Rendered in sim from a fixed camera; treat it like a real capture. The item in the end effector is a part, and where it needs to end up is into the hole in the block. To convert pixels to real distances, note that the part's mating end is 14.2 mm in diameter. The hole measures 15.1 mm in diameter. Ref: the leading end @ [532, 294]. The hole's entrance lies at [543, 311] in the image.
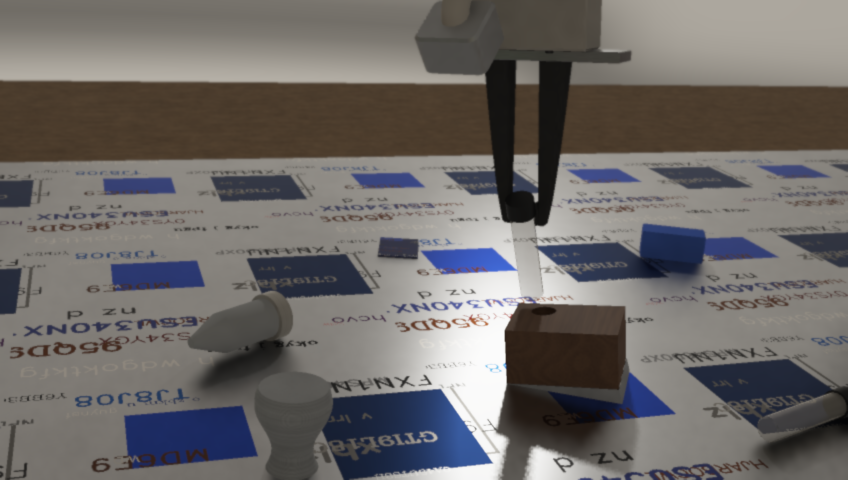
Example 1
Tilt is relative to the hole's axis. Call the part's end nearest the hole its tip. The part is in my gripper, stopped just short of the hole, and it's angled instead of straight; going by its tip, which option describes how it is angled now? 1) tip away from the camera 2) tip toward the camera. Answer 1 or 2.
1

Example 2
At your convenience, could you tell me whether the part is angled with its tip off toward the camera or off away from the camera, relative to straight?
Away

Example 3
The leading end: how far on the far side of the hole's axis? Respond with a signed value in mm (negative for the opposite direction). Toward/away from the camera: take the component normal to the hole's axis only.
13.8

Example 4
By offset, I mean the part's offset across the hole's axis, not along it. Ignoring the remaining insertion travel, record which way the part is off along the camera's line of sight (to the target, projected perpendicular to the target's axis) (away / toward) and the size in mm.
Away, 13.8 mm

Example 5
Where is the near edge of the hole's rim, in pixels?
[544, 315]

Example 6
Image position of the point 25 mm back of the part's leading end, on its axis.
[528, 262]

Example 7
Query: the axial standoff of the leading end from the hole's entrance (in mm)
6.1

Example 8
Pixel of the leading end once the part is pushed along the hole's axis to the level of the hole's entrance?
[532, 303]

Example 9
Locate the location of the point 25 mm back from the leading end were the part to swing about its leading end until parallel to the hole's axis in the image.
[530, 255]

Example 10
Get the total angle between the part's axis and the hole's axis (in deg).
21.2
